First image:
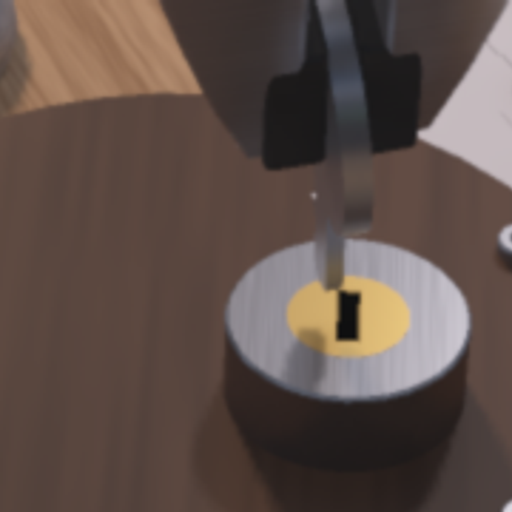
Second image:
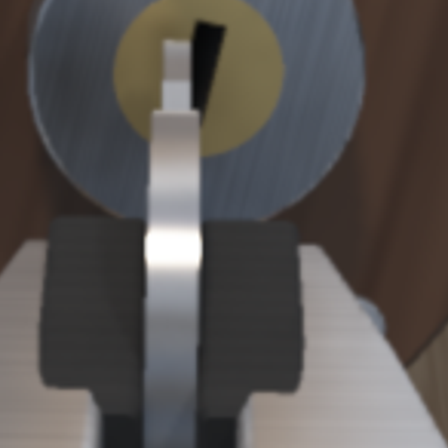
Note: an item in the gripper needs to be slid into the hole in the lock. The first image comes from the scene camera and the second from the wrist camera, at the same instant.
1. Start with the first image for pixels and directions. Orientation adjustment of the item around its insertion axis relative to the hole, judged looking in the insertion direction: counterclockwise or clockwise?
clockwise

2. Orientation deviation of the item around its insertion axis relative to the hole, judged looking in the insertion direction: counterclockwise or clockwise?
counterclockwise

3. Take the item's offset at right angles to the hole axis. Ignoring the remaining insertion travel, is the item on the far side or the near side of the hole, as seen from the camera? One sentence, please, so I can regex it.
It is on the far side.

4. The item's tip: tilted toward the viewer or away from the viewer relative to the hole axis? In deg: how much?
Away, 20°

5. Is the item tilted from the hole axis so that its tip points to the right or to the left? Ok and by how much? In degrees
0°
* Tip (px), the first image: [326, 272]
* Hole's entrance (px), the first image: [348, 316]
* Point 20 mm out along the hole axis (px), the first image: [355, 178]
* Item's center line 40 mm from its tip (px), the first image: [332, 76]
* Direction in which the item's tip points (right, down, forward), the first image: [-0.01, 0.36, 0.93]
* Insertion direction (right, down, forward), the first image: [-0.03, 0.65, 0.76]
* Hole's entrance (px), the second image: [198, 73]
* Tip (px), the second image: [177, 54]
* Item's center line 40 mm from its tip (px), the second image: [170, 364]
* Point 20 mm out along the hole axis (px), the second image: [223, 128]
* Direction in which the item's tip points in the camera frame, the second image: [0.01, -0.58, 0.82]
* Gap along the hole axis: 4.7 mm
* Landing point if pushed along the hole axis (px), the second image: [172, 43]
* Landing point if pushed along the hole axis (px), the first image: [324, 303]

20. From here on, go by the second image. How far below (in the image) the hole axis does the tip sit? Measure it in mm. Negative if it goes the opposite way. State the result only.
-2.7

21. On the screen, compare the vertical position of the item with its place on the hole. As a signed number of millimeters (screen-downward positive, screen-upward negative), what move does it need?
+2.7 mm
